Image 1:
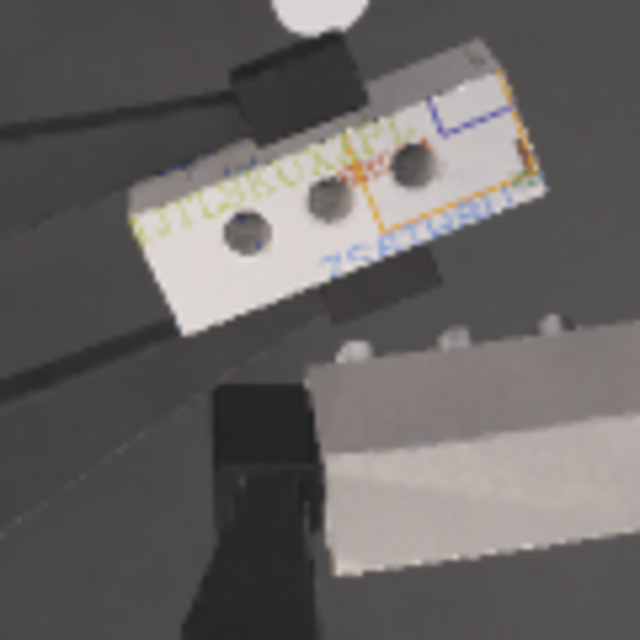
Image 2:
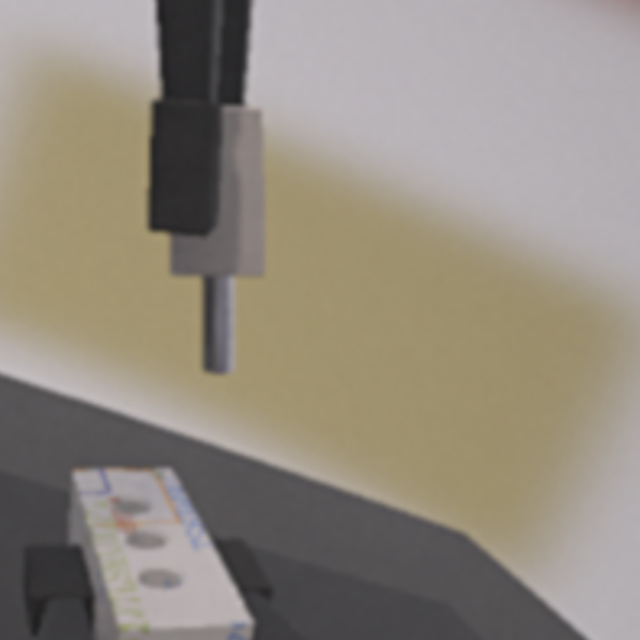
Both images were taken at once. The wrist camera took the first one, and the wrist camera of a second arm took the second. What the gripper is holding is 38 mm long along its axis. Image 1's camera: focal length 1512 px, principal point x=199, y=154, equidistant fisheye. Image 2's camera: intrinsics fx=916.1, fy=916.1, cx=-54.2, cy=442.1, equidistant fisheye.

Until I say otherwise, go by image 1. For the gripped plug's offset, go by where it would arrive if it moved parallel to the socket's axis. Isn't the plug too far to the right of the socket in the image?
Yes
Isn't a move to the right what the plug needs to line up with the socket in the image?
No
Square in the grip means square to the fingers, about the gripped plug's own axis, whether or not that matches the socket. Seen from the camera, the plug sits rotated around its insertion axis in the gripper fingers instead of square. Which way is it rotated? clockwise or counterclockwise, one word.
counterclockwise
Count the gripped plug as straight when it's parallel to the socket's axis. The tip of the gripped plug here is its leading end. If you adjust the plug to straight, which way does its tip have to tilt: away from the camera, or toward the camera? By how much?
Toward the camera, 4 degrees
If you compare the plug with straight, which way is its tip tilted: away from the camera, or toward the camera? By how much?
Away from the camera, 4 degrees
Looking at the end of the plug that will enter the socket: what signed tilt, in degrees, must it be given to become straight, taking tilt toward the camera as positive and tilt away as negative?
4°
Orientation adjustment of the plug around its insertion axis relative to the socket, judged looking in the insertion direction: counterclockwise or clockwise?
counterclockwise
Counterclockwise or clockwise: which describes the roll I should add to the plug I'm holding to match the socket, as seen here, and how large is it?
Counterclockwise, 16°.
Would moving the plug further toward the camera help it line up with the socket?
Yes
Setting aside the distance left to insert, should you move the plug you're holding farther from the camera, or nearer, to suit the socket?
Nearer
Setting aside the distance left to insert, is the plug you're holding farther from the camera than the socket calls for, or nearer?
Farther
